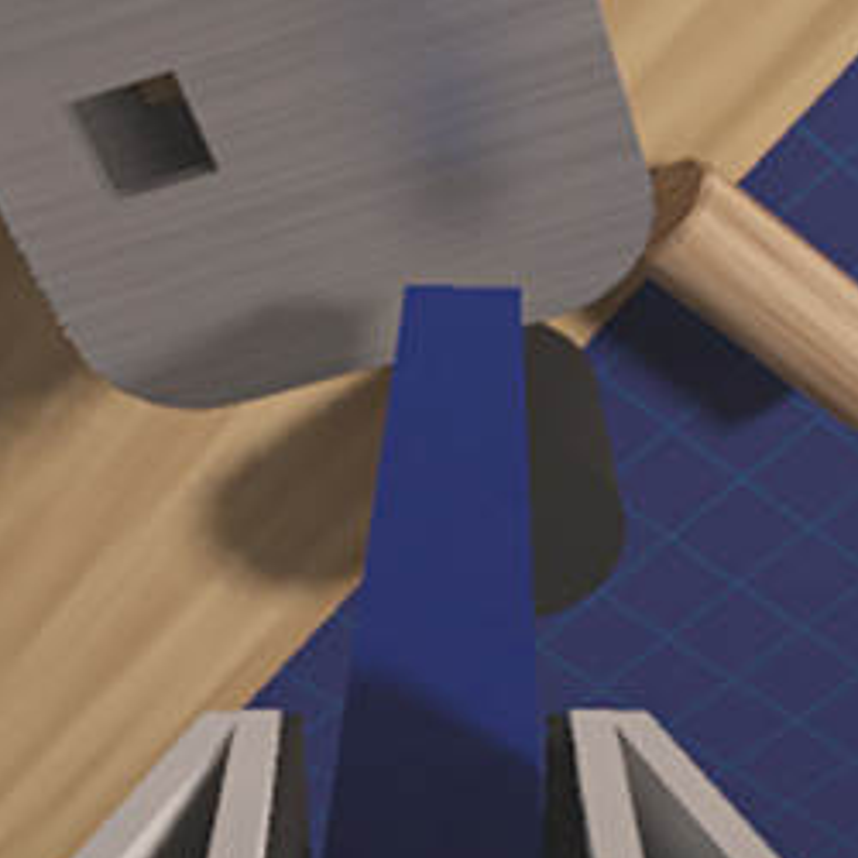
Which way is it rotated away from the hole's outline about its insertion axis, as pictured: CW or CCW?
CW

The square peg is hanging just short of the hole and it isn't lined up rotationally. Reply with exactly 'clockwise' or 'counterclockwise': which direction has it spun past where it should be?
clockwise

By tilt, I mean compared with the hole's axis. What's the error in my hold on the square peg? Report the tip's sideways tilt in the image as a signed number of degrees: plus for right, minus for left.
5°

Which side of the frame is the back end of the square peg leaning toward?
Left

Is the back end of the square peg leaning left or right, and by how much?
Left, 5°

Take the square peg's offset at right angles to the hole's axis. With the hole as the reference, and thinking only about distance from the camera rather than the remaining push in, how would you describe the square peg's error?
Further from the camera than the target

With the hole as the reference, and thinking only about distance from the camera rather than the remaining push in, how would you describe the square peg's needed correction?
Closer to the camera

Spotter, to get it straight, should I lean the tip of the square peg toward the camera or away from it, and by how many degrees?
Toward the camera, 8°

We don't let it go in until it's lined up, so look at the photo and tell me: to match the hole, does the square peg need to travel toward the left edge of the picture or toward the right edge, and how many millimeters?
Toward the left edge, 27.4 mm

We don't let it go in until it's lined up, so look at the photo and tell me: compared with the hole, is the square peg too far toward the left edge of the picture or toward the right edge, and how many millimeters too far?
Toward the right edge, 27.4 mm

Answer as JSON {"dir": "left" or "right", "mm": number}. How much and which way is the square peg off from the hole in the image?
{"dir": "right", "mm": 27.4}
